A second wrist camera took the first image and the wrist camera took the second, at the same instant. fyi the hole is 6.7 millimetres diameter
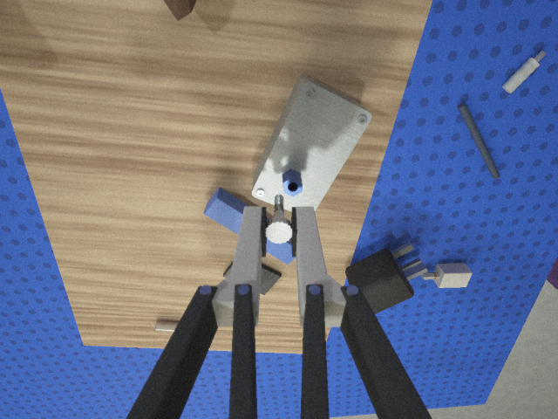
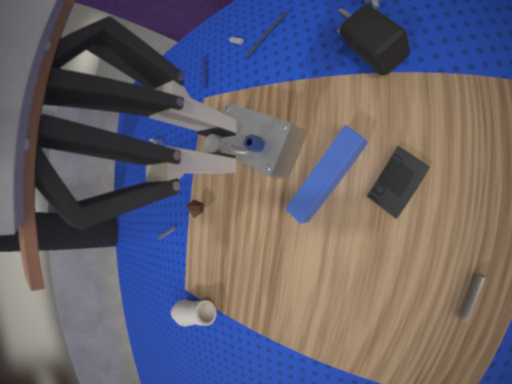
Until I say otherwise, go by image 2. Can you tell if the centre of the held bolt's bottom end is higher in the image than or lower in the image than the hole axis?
Lower
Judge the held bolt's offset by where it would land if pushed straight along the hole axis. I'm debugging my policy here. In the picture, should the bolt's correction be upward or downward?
Upward
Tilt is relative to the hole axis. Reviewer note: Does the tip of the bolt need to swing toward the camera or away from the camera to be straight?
The tip needs to swing 2.0° toward the camera.
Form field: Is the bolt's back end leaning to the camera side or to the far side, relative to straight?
The back end leans 2.0° to the camera side.
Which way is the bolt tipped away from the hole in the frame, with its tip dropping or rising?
rising
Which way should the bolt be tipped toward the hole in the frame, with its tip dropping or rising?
dropping
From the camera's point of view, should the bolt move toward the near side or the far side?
Toward the far side.
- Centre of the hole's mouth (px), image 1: (292, 187)
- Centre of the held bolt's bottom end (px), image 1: (279, 198)
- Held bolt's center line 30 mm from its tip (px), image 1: (279, 226)
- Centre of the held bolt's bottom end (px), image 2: (244, 151)
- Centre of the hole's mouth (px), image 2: (249, 142)
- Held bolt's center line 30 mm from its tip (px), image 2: (217, 145)
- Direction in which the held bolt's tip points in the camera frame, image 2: [0.60, 0.00, 0.80]
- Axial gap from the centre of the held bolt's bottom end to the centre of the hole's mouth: 9 mm
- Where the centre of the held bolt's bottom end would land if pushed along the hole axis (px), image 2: (251, 152)
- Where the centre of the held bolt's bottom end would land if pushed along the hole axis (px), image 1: (278, 191)
